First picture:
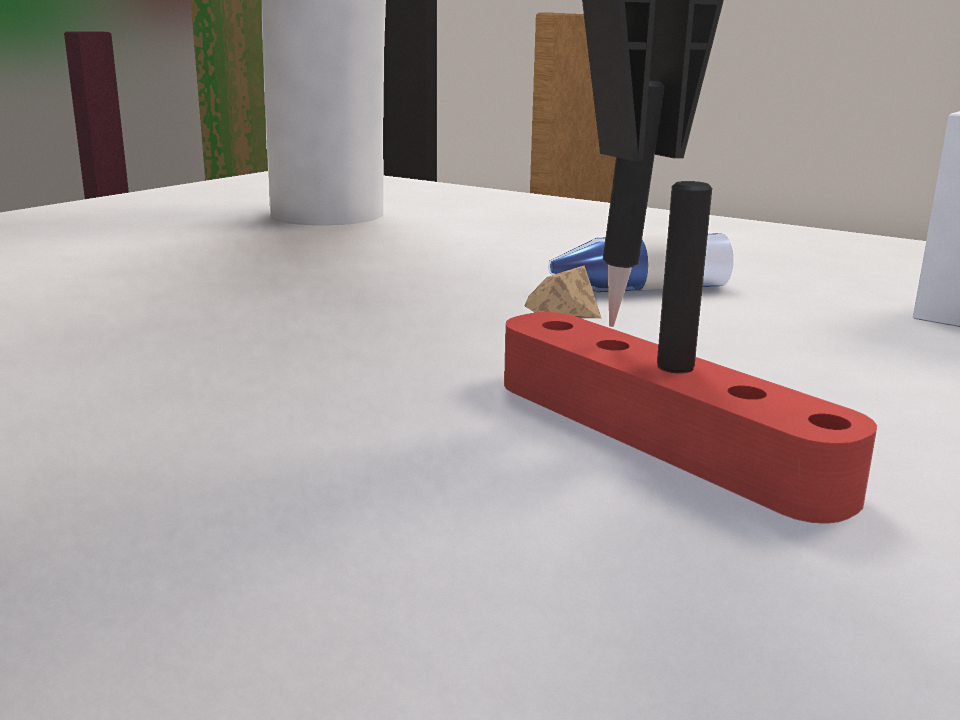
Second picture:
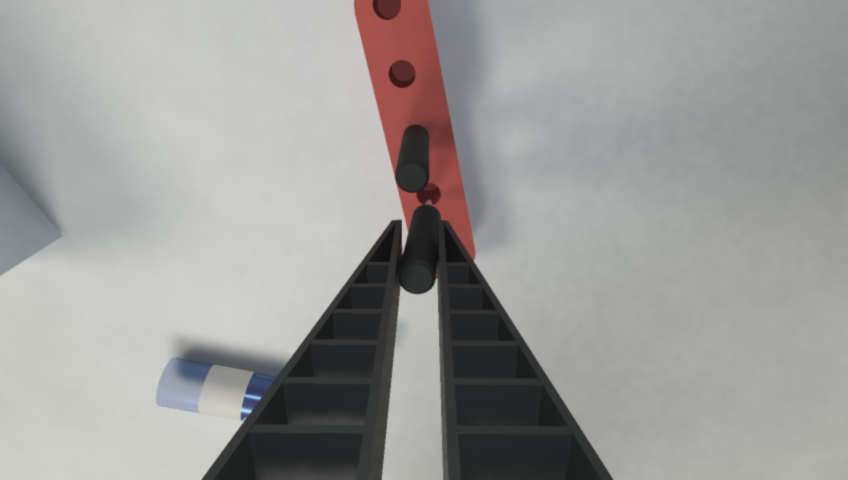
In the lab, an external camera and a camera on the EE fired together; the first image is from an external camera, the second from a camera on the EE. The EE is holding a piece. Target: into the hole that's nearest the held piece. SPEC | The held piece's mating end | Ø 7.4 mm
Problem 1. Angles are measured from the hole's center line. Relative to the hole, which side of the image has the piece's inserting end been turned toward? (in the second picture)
Right
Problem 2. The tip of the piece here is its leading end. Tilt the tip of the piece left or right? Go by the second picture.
Left
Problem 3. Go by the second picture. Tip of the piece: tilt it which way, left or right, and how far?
2.8° to the left
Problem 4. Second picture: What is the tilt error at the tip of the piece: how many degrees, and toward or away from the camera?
2.8° away from the camera
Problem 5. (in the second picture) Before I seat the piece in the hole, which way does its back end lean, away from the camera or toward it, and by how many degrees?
Toward the camera, by 2.8 degrees.
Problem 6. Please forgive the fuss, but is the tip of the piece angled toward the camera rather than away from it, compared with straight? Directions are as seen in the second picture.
No
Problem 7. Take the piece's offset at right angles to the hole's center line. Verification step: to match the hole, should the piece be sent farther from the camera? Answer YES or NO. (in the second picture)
NO
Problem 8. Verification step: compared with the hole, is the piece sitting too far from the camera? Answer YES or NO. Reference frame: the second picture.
YES
